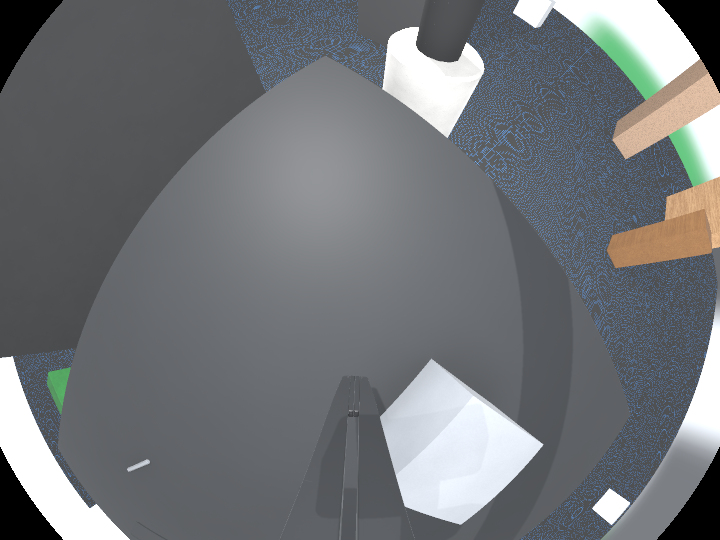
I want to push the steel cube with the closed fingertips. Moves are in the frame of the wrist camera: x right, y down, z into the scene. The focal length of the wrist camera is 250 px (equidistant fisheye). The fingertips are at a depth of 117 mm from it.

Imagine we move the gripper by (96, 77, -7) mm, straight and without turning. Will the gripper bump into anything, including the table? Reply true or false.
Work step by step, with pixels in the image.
Path of the gripper's tip: (355, 378) to (499, 467)
Height above the table: 31 mm to 31 mm
After 19 mm, a finger hits the steel cube at (414, 459).
Answer: true
